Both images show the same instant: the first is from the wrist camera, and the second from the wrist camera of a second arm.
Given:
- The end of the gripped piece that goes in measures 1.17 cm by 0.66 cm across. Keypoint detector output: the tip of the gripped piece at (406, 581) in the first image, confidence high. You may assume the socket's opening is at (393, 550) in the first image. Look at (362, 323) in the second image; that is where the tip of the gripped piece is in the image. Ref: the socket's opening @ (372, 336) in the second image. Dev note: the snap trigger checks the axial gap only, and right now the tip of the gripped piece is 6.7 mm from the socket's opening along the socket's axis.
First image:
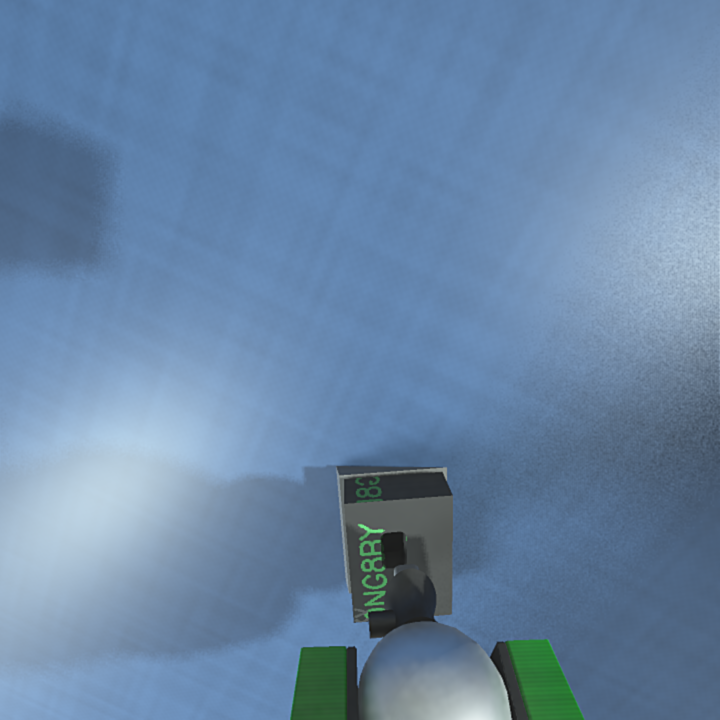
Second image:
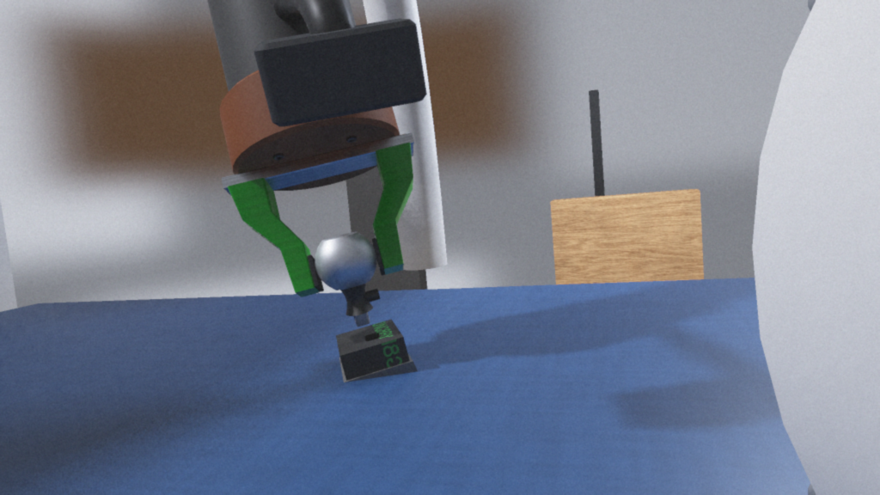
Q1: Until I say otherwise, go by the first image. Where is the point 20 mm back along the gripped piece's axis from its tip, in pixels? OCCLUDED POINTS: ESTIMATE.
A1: (420, 656)
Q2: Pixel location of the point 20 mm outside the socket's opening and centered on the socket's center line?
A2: (404, 614)
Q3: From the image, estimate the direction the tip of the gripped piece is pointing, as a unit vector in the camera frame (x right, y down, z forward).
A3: [-0.04, -0.28, 0.96]
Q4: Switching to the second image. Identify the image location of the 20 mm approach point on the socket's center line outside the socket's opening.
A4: (361, 296)
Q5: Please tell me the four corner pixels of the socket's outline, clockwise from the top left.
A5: (363, 336), (378, 331), (381, 337), (366, 342)
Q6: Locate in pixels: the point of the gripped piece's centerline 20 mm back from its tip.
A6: (352, 282)
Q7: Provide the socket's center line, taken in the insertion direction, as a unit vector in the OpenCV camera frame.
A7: [0.24, 0.96, 0.13]
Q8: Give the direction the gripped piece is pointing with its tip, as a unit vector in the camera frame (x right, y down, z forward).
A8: [0.24, 0.96, 0.13]
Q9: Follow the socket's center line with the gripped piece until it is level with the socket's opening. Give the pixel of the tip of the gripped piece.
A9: (366, 336)
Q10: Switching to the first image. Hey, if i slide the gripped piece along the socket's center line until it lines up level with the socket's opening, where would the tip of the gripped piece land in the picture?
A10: (402, 562)
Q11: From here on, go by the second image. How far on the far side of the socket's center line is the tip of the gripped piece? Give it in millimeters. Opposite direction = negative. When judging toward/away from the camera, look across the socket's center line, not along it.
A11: 4.2
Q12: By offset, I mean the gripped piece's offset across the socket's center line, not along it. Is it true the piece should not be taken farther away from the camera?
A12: Yes
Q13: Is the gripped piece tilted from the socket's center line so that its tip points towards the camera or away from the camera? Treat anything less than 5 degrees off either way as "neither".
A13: neither
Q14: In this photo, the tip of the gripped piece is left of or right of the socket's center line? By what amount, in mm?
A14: left, 2.5 mm
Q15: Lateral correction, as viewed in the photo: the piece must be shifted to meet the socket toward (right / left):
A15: Right
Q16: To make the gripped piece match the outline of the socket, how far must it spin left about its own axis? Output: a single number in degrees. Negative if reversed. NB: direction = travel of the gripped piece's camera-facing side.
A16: 0
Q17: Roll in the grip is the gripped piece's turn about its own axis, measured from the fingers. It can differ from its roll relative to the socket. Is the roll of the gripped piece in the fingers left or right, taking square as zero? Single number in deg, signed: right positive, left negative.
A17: 4
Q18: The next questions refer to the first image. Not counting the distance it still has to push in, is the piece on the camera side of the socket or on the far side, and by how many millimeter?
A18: On the far side, 4.5 mm.
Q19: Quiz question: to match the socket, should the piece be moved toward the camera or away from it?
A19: Toward it
